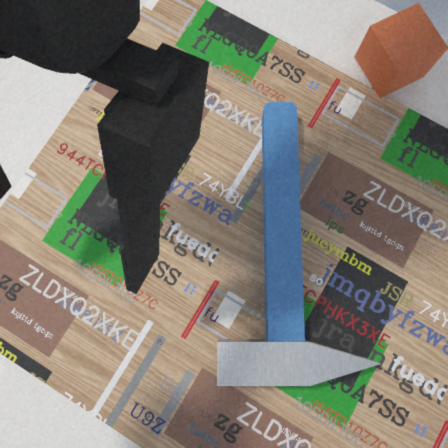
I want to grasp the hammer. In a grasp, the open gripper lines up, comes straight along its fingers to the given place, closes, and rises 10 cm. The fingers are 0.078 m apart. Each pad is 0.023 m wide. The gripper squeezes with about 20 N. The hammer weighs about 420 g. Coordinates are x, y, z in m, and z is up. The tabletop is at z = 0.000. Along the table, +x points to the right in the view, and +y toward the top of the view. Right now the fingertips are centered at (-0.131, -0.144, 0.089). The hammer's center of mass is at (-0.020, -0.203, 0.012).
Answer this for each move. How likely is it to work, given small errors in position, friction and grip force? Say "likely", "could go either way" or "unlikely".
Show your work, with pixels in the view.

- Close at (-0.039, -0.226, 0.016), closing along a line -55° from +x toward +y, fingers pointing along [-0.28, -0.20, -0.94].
Open fingertips: (214, 332) and (288, 441)
Their height above the table: 0.016 m
Way in: clear.
The fingers overlap it by 0.014 m from their tips.
Width at the pads: 0.036 m
Once gripped, the pads press on it head-on.
Weight: about 420 g
Center of mass: (280, 346)
The pads can hold that.
Answer: likely
